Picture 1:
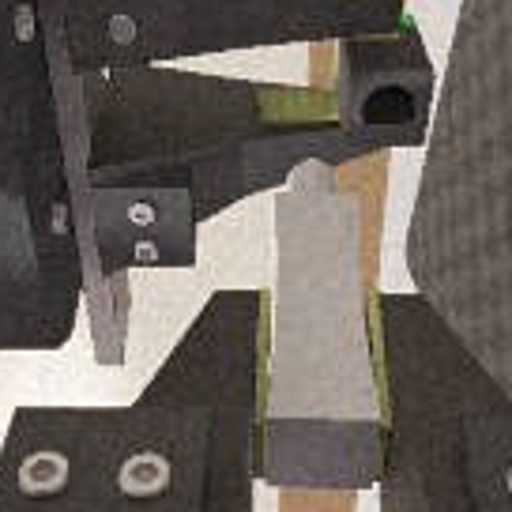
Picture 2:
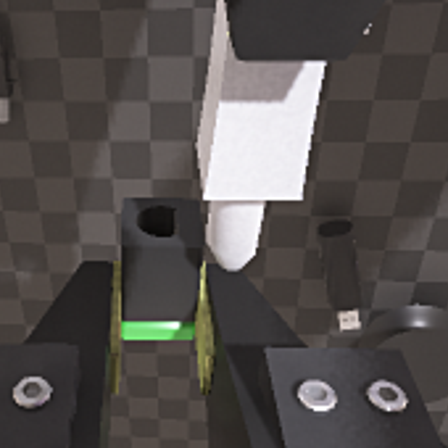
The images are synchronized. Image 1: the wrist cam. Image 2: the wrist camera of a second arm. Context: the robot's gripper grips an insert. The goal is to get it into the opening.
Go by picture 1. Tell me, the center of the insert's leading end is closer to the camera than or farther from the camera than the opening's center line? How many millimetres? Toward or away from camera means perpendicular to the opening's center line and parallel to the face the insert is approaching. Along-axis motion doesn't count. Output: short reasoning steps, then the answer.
Picture 1: tip at [312, 168], opening at [389, 109]
Picture 2: tip at [231, 261], opening at [161, 221]
Let g be the gap along the axis, d the offset away from picture 1's camera, and s the offset to the right in picture 1
s ≈ -14.3 mm
In picture 1 it looks 5.7 mm out along the axis: 0.5 g + 0.86 d + 0.09 s = 5.7
In picture 2 it looks -5.8 mm out along the axis: 0.8 g + 0.18 d + 0.57 s = -5.8
Solving: g = 1.3 mm, d = 7.4 mm
So: 7.4 mm farther
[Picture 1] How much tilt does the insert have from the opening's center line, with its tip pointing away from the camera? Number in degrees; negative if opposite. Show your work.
If it were straight, the insert would be seen about 33° from end-on
It's seen about 32° from end-on
Its back end leans 33 - 32 = 1° closer to the camera, so its tip points farther from the camera
So: 1
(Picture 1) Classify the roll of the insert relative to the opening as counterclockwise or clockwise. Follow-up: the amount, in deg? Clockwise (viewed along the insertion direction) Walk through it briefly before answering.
Across its tip, its midline runs from [301, 168] to [324, 168]
Matched to the opening, that would run from [301, 167] to [324, 168]
So it's rolled about 0°
So: 0 deg
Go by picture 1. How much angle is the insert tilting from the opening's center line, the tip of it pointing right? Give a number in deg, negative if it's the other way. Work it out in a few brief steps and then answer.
Tip at [312, 168]
50 mm back along its center line: [318, 382]
If it were straight, that would be at [338, 385]
The difference has a component of 18.9 px left
At about 7.99 px/mm, that's 18.9 / 7.99 = 2.4 mm
Its back end leans asin(2.4 / 50) = 3° that way, so its tip points right
So: 3
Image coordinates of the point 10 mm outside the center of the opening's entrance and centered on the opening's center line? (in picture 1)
[397, 141]
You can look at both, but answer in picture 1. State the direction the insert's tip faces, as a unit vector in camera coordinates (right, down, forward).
[0.01, -0.64, 0.77]
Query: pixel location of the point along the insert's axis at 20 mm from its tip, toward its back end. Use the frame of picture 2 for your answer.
[248, 152]
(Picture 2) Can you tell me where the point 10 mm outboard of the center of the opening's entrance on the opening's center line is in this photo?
[164, 171]
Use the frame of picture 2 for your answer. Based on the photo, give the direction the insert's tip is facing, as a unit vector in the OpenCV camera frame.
[-0.01, 0.72, 0.69]
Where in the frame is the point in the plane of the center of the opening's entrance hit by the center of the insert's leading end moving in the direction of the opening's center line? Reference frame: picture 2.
[230, 268]
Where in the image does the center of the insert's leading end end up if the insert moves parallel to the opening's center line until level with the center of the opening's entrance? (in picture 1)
[312, 163]
